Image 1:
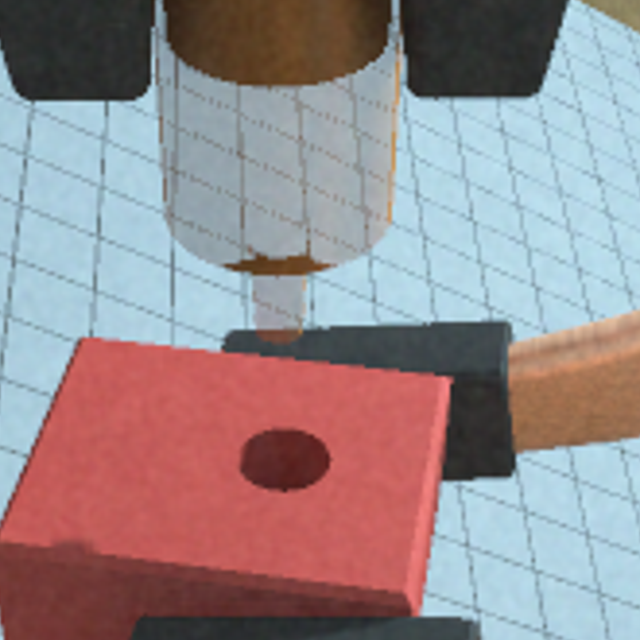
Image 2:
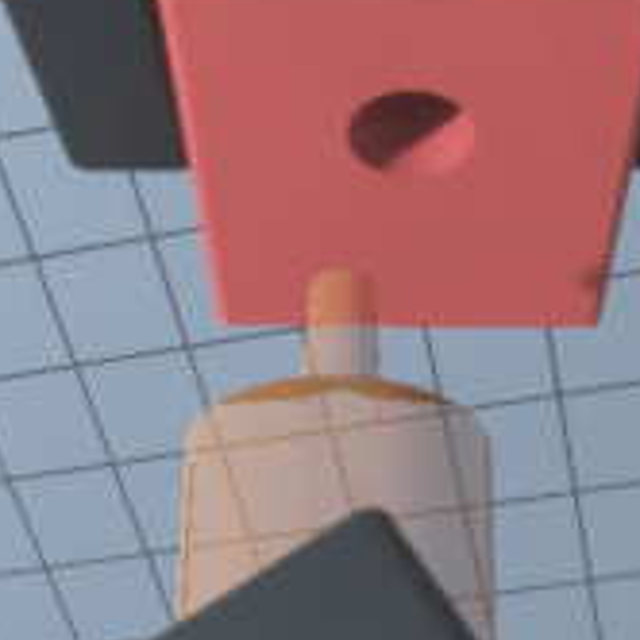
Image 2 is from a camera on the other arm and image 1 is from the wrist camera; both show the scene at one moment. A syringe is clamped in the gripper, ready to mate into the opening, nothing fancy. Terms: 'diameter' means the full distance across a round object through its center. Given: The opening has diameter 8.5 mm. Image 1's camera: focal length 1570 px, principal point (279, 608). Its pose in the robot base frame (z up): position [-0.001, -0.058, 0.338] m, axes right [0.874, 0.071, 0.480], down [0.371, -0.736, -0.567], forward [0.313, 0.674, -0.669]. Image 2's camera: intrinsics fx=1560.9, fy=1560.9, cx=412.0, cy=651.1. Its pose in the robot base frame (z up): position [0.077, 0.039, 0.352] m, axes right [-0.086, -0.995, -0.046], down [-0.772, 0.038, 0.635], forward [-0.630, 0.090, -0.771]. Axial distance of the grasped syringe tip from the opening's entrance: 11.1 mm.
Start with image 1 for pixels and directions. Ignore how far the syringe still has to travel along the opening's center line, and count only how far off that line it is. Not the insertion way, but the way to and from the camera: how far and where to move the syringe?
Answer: 4.5 mm closer to the camera
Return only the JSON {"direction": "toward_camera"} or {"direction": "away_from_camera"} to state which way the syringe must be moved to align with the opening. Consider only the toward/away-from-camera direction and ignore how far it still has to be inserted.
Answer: {"direction": "toward_camera"}
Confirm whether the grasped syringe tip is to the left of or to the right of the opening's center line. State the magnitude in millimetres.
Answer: Left, 0.4 mm
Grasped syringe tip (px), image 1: (278, 329)
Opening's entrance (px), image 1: (283, 459)
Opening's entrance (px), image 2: (410, 135)
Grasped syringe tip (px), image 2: (343, 288)
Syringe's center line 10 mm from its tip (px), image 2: (340, 425)
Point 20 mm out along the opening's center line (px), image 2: (411, 399)
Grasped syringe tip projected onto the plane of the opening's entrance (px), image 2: (345, 147)
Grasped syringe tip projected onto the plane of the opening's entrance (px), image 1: (279, 426)
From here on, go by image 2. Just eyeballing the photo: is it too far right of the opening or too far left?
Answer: It's too far left.
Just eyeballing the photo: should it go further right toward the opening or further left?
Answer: It should go further right.
